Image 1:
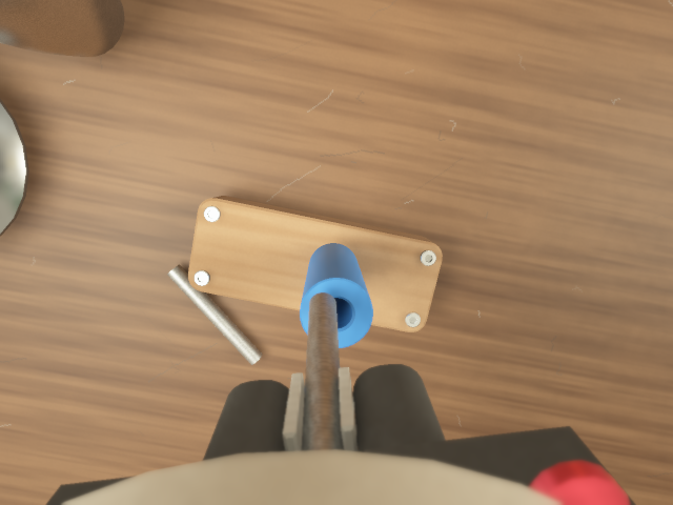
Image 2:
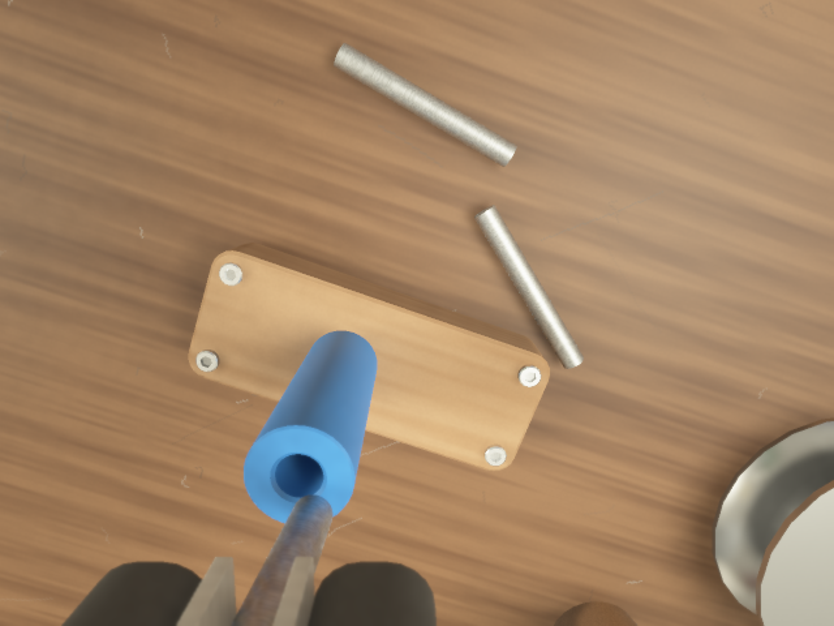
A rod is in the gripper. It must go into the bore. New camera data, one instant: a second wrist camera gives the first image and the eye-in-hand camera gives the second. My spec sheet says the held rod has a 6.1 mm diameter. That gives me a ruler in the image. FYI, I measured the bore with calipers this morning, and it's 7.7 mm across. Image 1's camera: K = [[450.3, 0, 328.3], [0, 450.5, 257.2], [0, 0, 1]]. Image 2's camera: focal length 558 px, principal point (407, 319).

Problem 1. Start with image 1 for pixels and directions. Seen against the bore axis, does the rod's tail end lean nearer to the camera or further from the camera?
further
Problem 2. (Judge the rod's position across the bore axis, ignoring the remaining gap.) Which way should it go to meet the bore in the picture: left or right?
Right
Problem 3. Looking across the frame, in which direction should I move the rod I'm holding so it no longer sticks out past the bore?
To the right.
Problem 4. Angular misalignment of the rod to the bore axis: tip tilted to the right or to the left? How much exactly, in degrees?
0°
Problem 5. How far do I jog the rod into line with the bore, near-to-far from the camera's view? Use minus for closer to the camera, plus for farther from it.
+3.6 mm
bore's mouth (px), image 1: (336, 314)
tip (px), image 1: (322, 304)
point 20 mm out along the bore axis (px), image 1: (338, 345)
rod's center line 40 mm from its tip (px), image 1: (323, 438)
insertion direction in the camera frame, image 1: [0.00, -0.18, 0.98]
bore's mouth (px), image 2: (298, 478)
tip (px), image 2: (312, 514)
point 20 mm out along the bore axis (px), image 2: (265, 564)
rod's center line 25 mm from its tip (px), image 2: (274, 605)
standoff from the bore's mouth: 3.8 mm
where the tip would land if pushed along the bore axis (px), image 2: (316, 500)
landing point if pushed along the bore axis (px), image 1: (322, 299)
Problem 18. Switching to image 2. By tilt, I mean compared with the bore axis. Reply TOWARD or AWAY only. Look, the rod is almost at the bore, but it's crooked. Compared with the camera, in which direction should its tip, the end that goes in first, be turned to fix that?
TOWARD
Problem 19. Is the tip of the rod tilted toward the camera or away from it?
away
